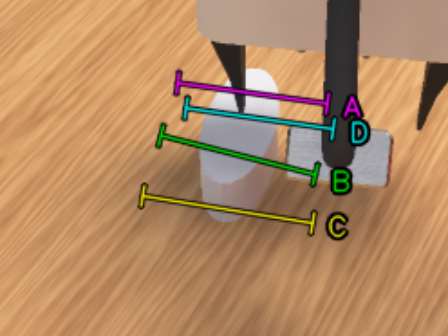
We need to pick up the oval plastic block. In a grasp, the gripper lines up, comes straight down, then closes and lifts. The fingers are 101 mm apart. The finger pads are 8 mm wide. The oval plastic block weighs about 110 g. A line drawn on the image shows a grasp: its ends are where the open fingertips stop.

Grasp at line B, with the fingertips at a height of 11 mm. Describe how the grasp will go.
It's held firmly, and lifts cleanly.
